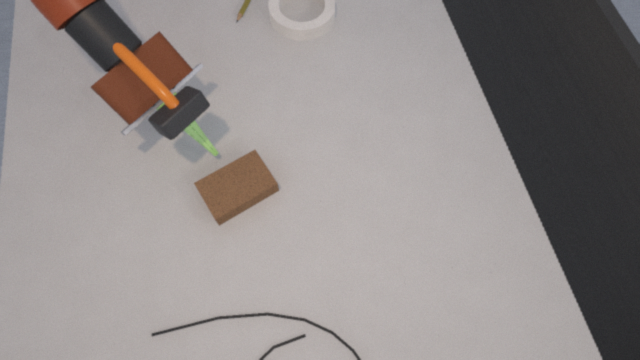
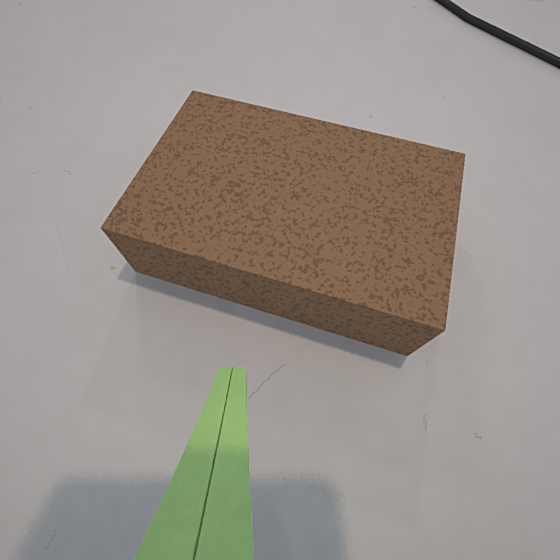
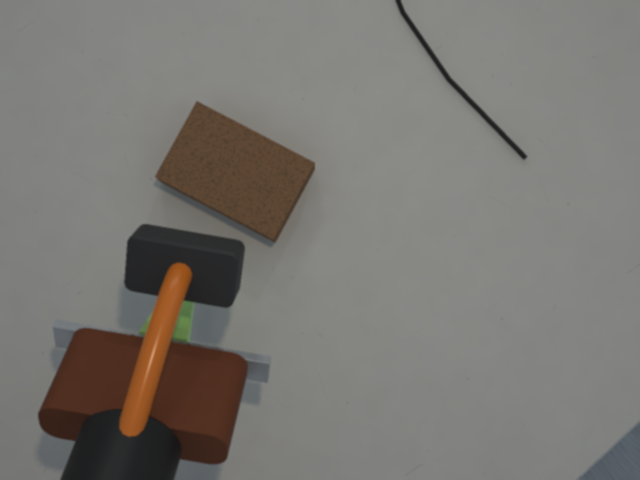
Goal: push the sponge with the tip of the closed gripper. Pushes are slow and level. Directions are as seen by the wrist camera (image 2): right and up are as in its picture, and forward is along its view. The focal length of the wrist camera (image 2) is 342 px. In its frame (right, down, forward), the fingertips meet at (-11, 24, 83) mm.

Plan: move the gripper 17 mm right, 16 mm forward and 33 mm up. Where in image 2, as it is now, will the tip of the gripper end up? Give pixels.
(301, 246)

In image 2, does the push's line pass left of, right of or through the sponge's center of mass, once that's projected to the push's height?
Right of it

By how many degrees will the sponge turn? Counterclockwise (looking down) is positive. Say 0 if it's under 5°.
10

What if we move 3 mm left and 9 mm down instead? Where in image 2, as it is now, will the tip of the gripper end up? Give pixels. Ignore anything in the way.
(220, 414)
